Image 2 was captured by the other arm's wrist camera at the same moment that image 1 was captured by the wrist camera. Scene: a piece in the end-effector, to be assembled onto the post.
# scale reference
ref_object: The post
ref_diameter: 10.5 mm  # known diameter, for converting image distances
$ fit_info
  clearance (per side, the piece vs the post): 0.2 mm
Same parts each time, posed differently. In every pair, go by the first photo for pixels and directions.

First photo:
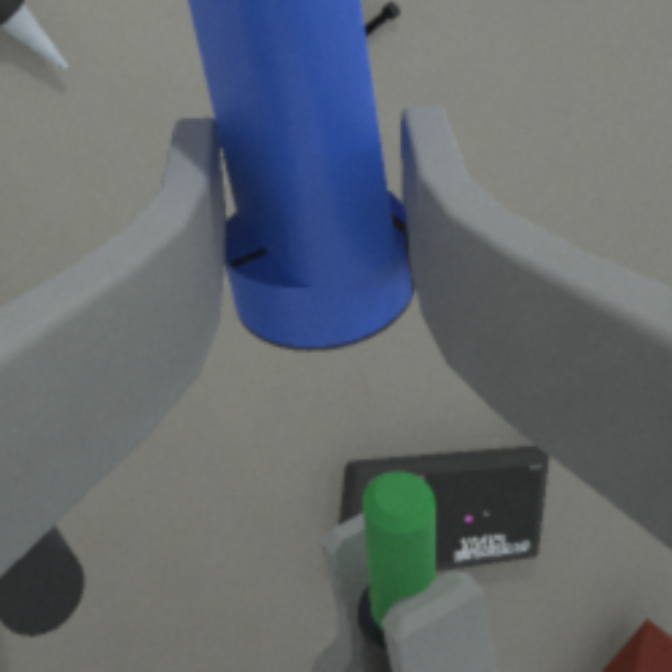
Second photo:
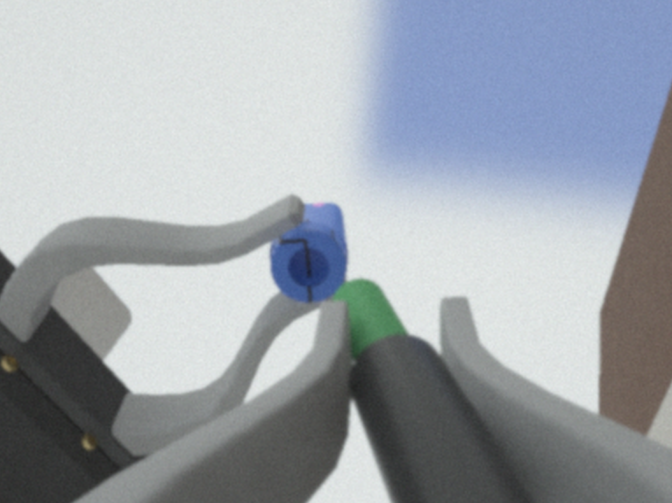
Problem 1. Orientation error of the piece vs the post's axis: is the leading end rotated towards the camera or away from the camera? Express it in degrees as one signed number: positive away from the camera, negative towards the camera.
-6

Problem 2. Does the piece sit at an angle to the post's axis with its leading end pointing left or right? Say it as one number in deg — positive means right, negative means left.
4

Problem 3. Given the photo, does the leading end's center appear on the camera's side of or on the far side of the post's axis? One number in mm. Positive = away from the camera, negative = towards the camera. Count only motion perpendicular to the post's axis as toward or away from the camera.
-9

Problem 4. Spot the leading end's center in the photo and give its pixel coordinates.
(324, 290)

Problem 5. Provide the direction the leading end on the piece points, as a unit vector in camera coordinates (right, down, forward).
[0.19, 0.86, 0.48]

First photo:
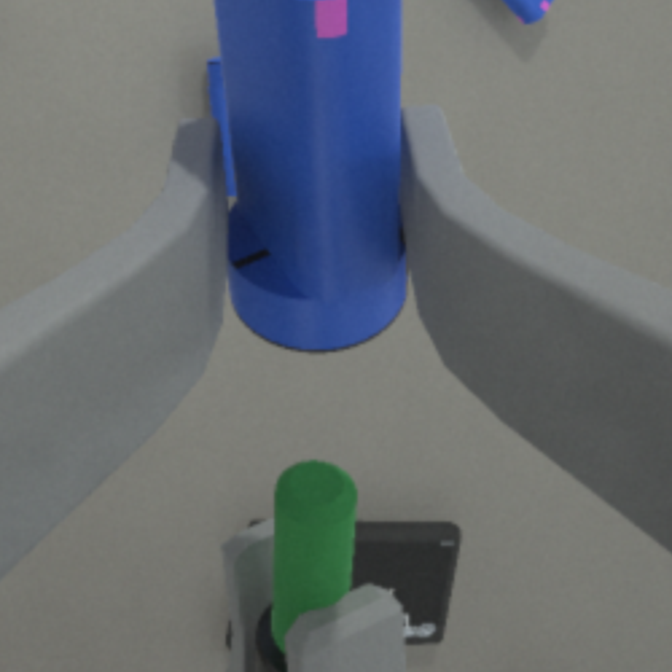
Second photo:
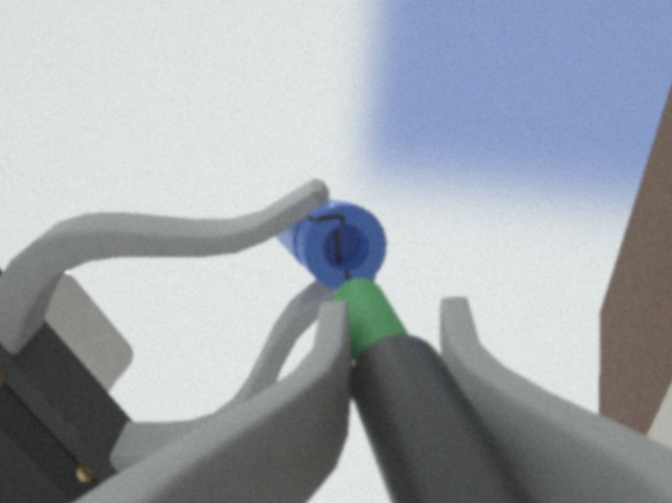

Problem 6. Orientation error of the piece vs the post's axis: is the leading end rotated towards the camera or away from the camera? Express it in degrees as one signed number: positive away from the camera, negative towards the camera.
8

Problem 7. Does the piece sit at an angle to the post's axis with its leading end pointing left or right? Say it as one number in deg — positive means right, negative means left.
4

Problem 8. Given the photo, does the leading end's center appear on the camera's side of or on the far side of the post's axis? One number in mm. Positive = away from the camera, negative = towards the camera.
3

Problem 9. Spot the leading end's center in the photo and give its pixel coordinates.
(317, 284)

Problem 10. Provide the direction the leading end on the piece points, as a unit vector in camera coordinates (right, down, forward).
[0.08, 0.78, 0.62]

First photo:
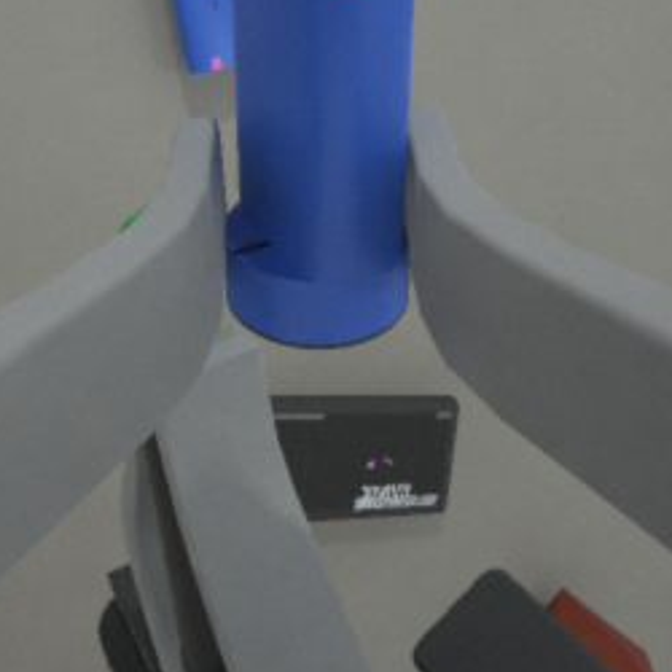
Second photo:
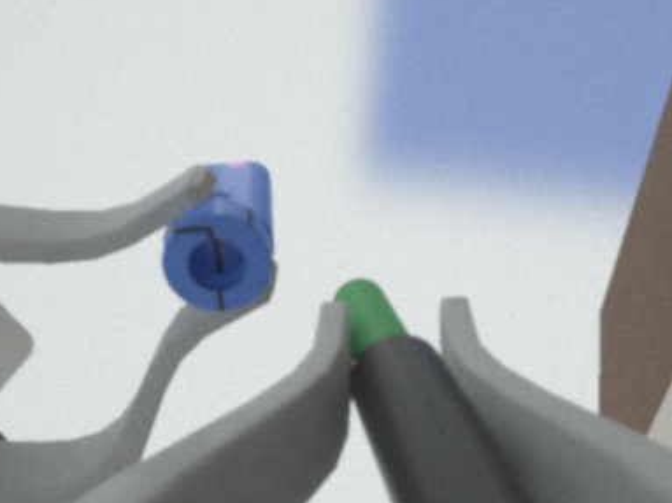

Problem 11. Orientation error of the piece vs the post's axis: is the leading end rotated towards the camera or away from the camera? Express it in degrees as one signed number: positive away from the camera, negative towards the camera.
-6

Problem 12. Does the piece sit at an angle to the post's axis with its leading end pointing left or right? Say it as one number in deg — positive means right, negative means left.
-3

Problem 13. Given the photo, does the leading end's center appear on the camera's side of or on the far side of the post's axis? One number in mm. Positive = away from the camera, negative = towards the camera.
-21

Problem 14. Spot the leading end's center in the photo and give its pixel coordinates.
(316, 293)

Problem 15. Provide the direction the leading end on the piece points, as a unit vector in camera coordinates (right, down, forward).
[0.03, 0.89, 0.45]

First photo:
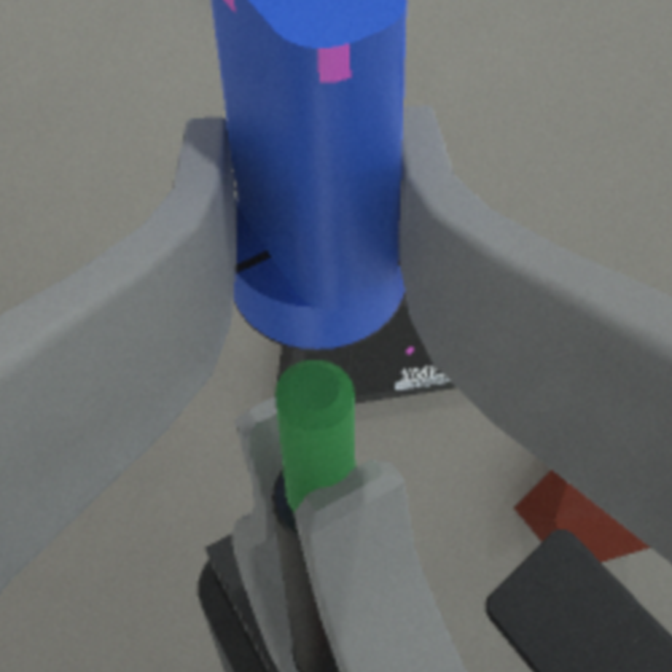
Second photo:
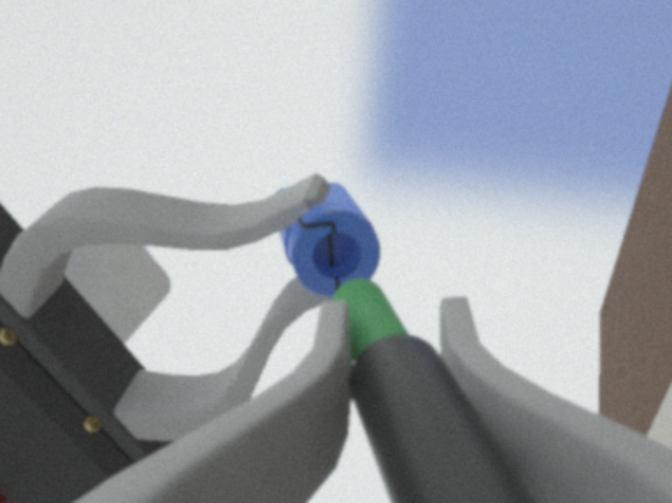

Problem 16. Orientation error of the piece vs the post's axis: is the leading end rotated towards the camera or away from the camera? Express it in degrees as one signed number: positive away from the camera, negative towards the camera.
0

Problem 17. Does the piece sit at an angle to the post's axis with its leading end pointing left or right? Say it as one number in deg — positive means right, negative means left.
0

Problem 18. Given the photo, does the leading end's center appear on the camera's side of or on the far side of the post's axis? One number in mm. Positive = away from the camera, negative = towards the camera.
1

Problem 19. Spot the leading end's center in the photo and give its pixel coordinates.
(317, 276)

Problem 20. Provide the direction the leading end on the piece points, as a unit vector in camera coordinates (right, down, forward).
[0.09, 0.70, 0.71]
